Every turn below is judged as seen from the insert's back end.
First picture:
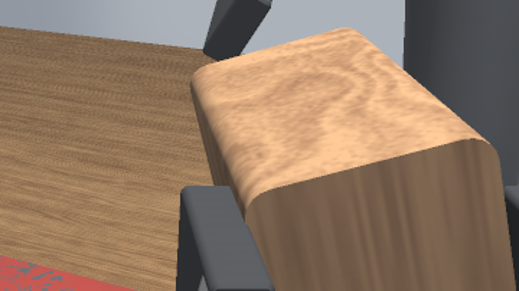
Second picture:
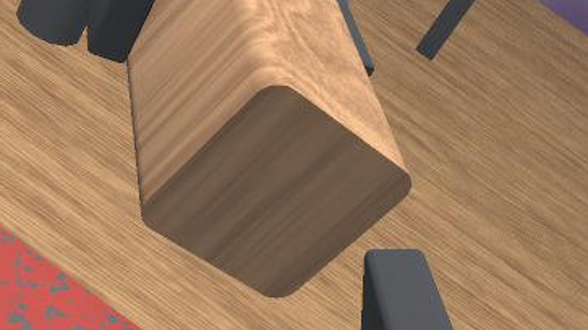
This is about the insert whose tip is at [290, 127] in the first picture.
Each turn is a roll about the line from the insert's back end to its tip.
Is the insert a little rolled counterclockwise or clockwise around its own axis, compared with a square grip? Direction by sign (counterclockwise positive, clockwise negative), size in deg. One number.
16
